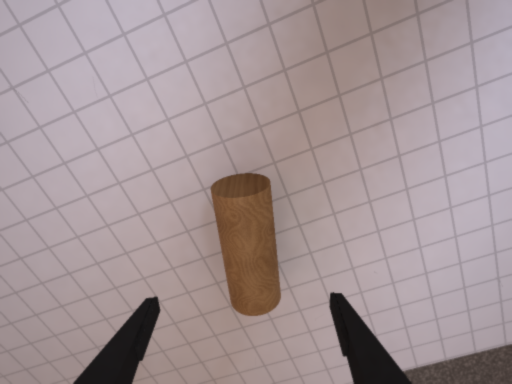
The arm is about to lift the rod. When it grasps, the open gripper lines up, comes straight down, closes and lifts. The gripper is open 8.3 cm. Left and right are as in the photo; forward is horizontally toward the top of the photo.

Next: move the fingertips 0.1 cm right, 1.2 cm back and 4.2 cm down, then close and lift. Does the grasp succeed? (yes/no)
no

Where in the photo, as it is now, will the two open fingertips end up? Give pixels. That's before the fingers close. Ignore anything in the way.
[181, 269] and [315, 265]
